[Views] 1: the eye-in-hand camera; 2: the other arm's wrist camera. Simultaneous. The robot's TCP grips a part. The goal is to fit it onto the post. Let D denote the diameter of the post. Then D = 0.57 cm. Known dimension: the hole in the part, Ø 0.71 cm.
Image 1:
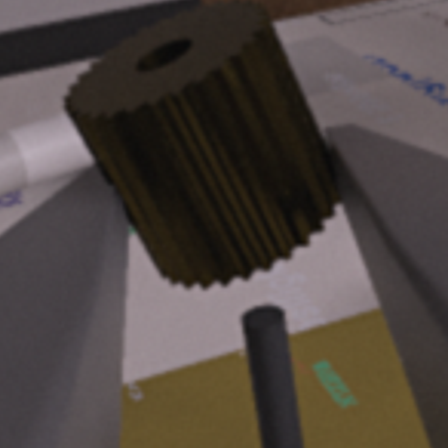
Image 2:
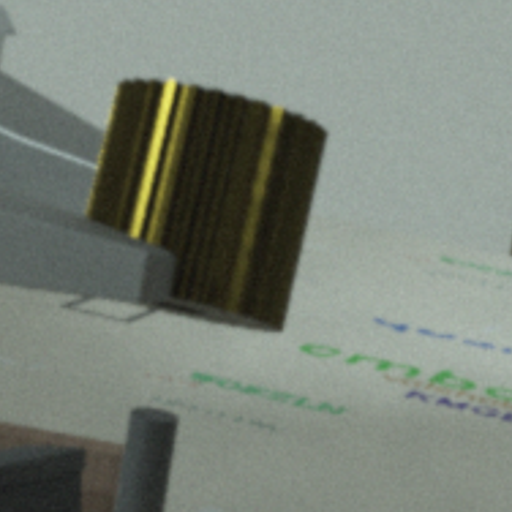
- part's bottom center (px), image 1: (248, 220)
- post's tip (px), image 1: (262, 316)
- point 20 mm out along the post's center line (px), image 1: (240, 169)
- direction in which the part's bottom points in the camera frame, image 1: [0.38, 0.80, 0.46]
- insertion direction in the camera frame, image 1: [0.12, 0.92, 0.38]
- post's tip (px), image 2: (154, 414)
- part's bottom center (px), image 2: (176, 307)
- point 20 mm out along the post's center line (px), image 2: (181, 246)
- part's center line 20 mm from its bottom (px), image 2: (215, 139)
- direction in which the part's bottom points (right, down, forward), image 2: [-0.22, 0.97, -0.14]
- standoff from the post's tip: 13.0 mm
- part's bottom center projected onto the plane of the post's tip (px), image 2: (159, 416)
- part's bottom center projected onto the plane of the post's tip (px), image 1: (262, 313)
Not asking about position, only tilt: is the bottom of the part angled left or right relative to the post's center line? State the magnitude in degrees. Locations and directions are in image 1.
right, 16°
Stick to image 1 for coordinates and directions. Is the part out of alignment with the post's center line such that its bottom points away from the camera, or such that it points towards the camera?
away
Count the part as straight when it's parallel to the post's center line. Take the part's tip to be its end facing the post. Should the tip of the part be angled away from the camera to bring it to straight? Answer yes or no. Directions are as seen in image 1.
no
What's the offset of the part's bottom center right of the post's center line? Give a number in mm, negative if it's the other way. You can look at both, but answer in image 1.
0.0
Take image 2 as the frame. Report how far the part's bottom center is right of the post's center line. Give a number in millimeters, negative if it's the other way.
0.6
